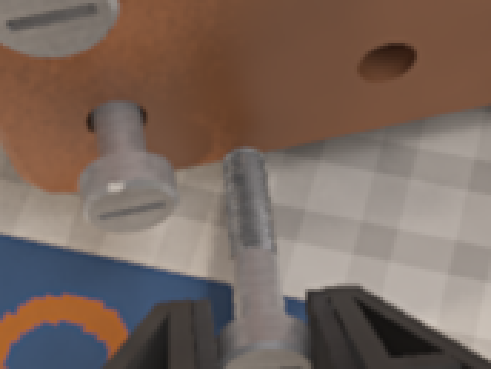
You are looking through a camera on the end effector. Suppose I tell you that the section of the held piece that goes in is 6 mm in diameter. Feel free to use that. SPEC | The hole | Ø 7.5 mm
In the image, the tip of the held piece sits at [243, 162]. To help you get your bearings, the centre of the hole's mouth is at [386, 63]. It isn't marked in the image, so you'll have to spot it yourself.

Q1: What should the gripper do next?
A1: Swing the held piece's rear end 4 degrees right and 11 degrees farther from the camera, pivoting on its tip. Move the held piece 0.021 m right and 0.009 m closer to the camera. Then guide it straight in.
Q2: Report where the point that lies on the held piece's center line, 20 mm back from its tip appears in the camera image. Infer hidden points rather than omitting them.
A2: [257, 284]
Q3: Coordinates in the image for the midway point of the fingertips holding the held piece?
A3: [260, 340]
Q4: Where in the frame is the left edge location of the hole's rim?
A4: [357, 71]
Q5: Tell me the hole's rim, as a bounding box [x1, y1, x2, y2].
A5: [357, 42, 416, 82]
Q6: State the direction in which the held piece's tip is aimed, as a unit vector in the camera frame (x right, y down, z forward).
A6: [-0.09, -0.84, 0.53]
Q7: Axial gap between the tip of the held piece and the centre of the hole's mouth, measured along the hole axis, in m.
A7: 0.002 m
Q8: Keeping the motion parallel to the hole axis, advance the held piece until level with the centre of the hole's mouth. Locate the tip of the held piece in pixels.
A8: [240, 148]
